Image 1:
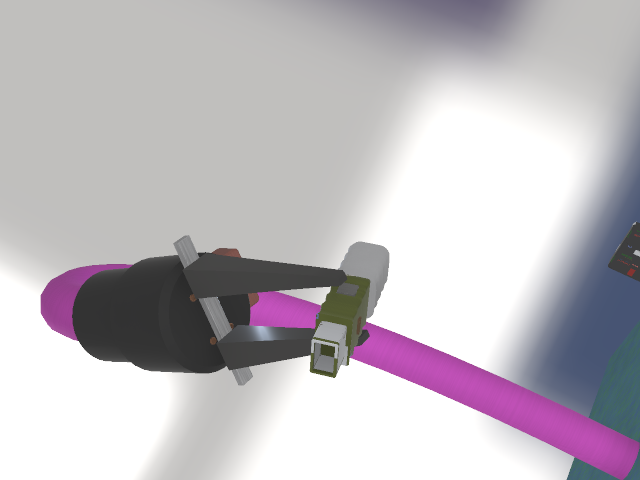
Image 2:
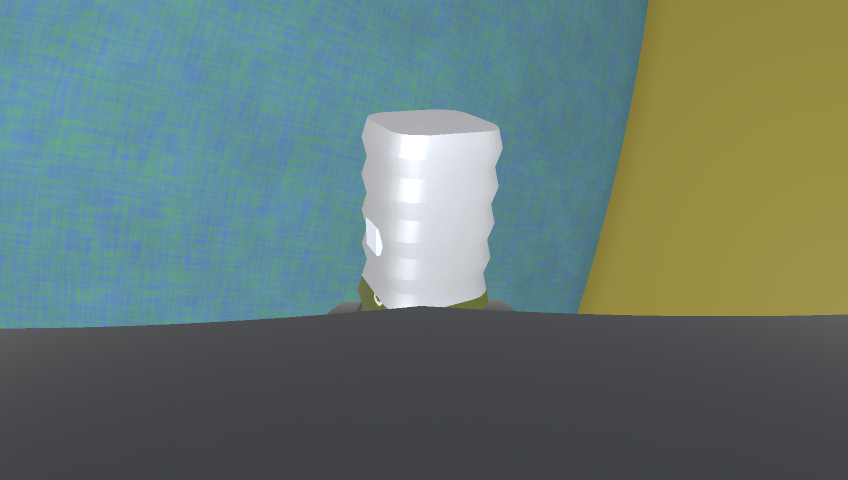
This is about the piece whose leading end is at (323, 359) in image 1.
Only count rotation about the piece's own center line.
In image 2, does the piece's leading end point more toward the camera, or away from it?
away
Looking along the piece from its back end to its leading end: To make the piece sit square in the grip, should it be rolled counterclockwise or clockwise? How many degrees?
clockwise, 26 degrees
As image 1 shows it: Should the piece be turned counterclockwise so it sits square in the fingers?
yes
